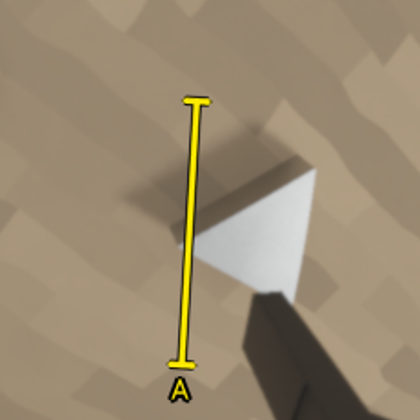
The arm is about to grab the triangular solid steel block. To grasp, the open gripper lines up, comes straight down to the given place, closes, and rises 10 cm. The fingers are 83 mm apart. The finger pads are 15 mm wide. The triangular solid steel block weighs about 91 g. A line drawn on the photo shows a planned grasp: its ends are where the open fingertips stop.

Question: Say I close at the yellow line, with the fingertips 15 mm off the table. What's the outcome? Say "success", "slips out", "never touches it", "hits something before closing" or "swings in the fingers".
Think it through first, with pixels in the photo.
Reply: Open fingertips: (196, 101) and (181, 364)
Way in: clear.
Between the pads: nothing. They close 3 mm short of it.
Answer: never touches it
